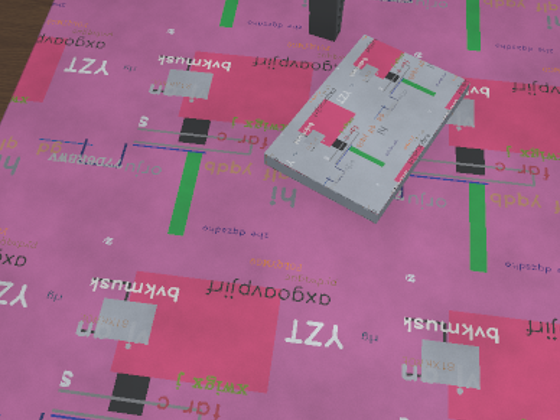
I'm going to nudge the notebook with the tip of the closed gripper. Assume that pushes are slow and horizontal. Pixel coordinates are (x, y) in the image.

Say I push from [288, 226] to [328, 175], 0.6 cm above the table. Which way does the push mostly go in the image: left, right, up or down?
up

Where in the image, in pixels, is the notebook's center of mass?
[369, 121]

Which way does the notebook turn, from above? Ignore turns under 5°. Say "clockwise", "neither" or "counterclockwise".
neither
